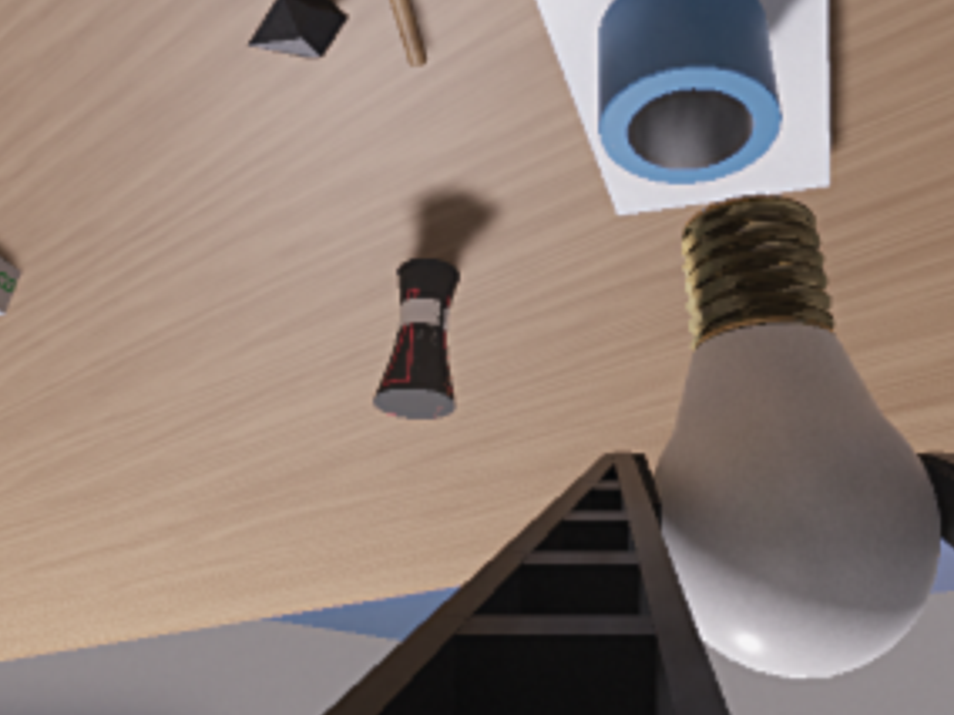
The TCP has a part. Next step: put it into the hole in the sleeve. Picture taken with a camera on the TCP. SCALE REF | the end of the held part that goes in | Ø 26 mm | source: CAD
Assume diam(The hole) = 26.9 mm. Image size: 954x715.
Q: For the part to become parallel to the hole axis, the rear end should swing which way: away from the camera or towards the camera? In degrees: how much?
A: towards, 3°

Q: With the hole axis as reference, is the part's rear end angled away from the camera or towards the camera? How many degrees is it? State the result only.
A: away, 3°

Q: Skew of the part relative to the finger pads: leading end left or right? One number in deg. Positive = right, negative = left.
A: -2

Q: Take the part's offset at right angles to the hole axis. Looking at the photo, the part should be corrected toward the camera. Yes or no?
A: No

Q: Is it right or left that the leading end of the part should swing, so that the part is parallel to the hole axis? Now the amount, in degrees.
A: right, 1°

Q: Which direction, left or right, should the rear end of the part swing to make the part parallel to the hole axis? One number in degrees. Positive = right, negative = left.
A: -1
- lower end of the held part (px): (747, 227)
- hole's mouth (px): (689, 131)
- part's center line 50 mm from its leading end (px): (784, 491)
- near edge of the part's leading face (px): (745, 194)
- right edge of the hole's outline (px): (753, 123)
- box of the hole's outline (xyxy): [626, 88, 753, 169]
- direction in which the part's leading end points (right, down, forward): [-0.03, -0.87, 0.48]
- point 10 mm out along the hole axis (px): (692, 169)
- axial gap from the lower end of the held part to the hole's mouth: 0.0276 m
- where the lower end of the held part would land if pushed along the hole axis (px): (733, 116)
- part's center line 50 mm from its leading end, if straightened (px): (779, 487)
